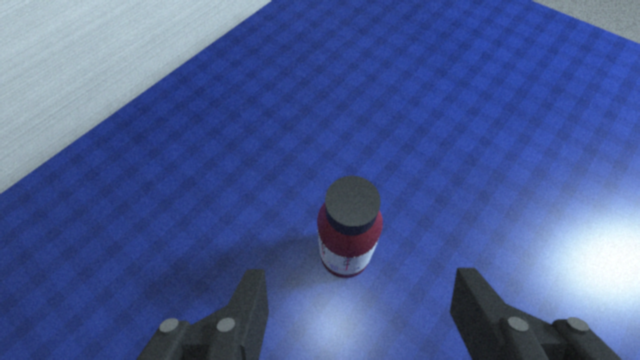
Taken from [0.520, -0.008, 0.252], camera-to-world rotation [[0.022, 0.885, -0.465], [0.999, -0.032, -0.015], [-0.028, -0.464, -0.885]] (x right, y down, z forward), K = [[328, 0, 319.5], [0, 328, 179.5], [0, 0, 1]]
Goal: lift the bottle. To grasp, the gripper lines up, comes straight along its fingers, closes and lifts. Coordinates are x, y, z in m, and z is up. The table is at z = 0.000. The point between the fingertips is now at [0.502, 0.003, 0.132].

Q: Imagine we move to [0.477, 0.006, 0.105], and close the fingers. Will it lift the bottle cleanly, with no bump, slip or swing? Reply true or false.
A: false

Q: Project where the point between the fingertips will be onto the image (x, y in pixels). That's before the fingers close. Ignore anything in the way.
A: [355, 244]

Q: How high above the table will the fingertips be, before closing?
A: 0.105 m

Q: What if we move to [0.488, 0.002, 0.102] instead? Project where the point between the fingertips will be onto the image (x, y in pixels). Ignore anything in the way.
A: [348, 271]

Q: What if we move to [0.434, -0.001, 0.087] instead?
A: [337, 181]

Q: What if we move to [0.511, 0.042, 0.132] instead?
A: [476, 317]

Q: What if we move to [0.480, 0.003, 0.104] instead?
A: [350, 252]
